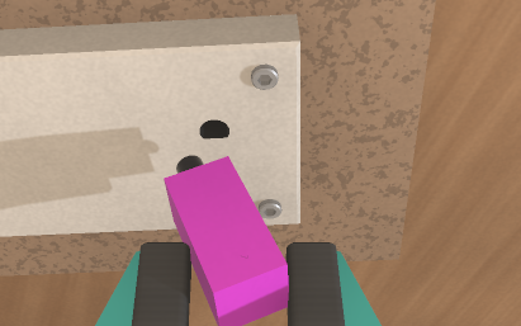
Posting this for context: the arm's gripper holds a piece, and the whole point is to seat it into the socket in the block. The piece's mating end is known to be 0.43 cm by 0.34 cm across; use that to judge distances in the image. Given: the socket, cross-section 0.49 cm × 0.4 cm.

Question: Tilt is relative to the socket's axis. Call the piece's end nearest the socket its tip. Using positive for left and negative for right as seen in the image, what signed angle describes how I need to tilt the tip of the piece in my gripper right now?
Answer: -21°

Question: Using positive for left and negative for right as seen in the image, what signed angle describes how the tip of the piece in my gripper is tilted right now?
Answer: 21°

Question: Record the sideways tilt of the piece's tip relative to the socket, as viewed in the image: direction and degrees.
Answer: Left, 21°

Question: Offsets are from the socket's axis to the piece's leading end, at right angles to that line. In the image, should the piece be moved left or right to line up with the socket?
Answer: Right

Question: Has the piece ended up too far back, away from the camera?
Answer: Yes
